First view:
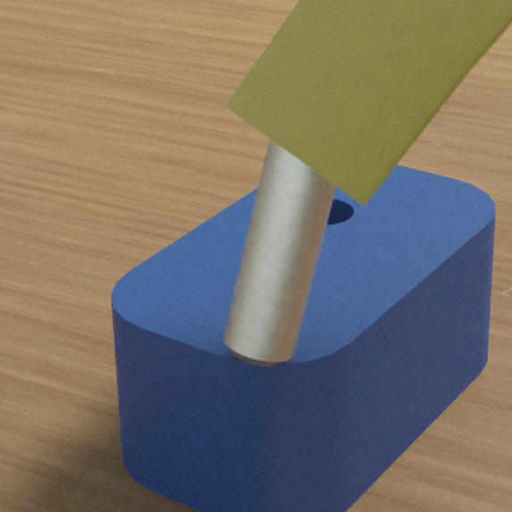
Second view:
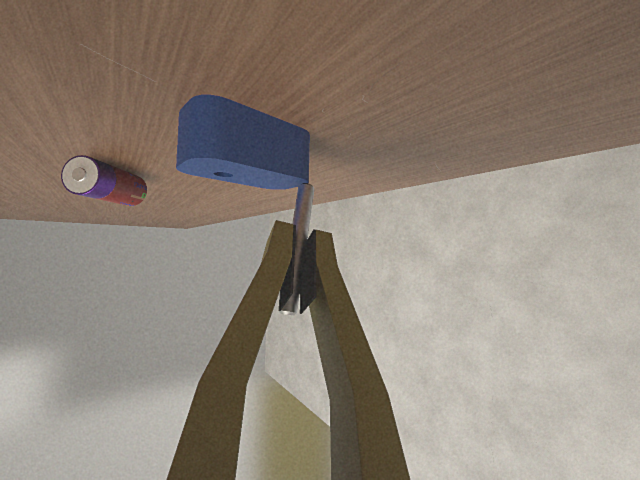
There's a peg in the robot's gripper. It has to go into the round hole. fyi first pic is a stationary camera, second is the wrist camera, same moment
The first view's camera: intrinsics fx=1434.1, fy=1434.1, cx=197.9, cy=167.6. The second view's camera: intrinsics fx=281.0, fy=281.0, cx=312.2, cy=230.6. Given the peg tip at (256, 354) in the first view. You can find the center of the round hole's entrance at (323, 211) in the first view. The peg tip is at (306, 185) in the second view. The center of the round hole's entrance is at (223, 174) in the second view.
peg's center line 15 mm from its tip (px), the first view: (285, 234)
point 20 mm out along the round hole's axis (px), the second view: (221, 218)
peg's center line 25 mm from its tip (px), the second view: (299, 232)
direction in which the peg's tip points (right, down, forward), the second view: [0.13, -0.94, 0.31]
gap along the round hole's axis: 1.0 mm
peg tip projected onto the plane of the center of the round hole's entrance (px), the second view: (306, 183)
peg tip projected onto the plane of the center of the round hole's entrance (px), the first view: (256, 362)

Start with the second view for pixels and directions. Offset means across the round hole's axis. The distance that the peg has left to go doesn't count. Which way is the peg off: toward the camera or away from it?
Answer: Away from the camera, 8.3 mm.

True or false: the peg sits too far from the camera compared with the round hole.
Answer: True

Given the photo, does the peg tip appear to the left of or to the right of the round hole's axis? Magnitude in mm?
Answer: right, 39.5 mm

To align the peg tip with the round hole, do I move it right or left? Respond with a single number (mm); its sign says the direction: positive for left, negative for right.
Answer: +39.5

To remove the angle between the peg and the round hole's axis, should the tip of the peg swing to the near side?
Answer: yes

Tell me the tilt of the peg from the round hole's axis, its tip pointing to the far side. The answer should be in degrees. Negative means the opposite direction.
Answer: +13.6

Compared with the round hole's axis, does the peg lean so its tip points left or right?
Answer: right

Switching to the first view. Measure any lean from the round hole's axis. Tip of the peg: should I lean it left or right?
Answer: Right.
